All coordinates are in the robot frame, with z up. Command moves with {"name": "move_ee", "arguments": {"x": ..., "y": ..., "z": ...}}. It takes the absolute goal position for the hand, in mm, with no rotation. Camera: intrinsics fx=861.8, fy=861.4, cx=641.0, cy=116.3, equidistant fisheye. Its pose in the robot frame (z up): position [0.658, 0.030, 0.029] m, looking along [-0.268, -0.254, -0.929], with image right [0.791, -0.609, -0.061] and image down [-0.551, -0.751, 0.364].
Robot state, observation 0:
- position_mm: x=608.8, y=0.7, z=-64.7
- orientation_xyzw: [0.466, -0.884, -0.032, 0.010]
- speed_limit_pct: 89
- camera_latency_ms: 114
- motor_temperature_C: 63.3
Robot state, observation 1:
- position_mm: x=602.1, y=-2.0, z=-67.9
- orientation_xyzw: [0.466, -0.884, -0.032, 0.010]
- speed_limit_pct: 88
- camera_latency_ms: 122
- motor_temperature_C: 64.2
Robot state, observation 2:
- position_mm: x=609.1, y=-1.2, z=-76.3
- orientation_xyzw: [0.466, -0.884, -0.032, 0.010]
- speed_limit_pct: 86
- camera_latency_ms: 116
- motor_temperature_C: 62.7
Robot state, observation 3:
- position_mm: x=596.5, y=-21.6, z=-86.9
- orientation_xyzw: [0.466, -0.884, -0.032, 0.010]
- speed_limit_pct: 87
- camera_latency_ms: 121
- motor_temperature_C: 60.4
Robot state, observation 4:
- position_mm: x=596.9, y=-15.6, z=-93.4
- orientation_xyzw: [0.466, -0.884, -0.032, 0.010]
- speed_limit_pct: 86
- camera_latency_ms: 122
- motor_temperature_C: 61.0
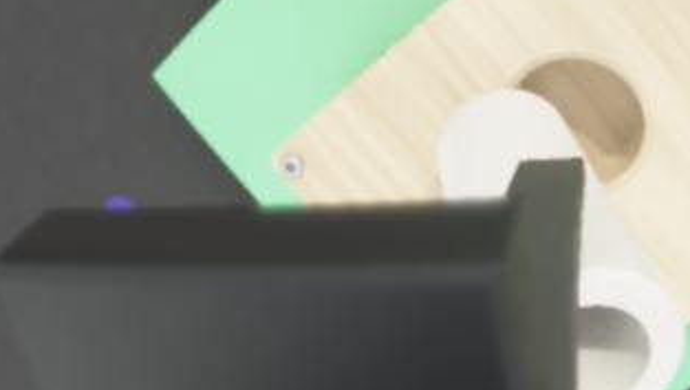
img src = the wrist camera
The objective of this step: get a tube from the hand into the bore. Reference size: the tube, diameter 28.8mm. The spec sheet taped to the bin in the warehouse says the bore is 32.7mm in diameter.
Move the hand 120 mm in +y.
{"name": "move_ee", "arguments": {"x": 596.9, "y": 104.4, "z": -93.4}}
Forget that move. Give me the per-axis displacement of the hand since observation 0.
x=-11.9, y=-16.3, z=-28.7
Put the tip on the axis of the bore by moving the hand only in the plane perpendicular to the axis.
{"name": "move_ee", "arguments": {"x": 607.3, "y": -23.4, "z": -93.4}}
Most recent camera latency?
122 ms
